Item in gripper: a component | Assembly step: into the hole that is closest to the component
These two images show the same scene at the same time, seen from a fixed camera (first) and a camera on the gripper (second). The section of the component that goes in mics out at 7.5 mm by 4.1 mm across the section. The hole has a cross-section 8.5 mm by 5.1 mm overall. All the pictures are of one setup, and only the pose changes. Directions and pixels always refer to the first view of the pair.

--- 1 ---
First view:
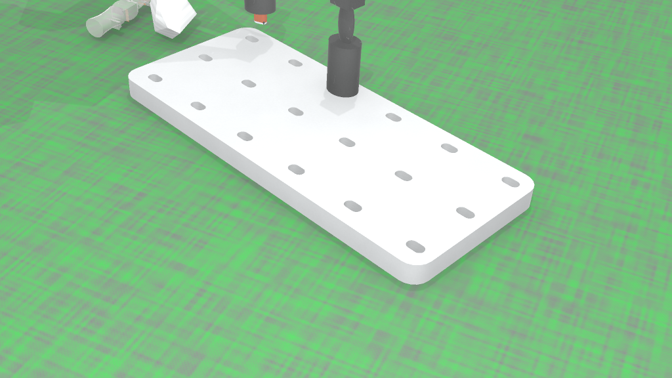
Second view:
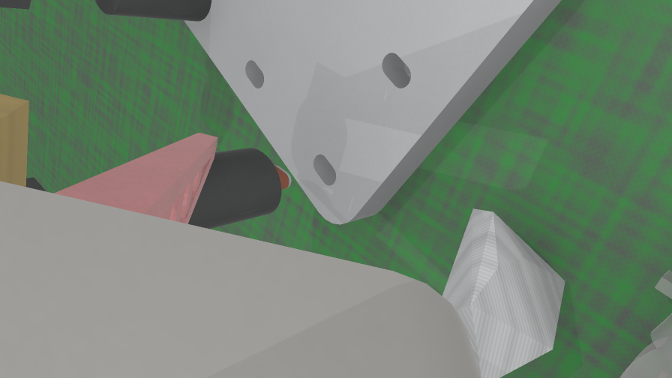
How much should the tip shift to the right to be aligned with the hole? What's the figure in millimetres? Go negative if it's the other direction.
-5

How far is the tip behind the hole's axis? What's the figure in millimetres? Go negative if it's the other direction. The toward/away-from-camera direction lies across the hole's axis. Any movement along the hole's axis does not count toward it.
0

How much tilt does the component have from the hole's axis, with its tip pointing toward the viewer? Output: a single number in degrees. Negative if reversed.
0.8
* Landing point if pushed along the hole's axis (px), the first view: [260, 38]
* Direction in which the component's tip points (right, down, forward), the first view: [-0.02, 0.80, 0.60]

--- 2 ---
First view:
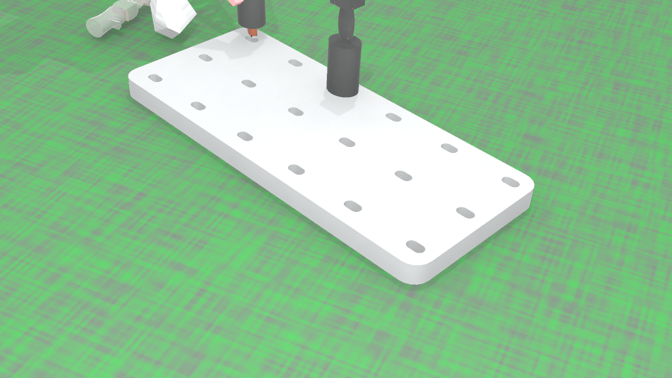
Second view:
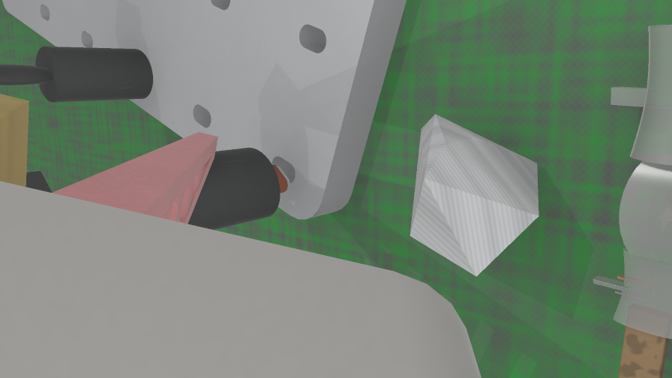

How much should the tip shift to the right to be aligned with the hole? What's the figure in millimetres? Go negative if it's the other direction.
0

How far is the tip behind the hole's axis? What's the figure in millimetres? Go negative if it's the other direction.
2

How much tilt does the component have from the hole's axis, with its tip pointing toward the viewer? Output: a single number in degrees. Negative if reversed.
0.3
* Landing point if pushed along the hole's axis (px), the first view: [252, 37]
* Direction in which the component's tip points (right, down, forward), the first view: [-0.01, 0.79, 0.61]
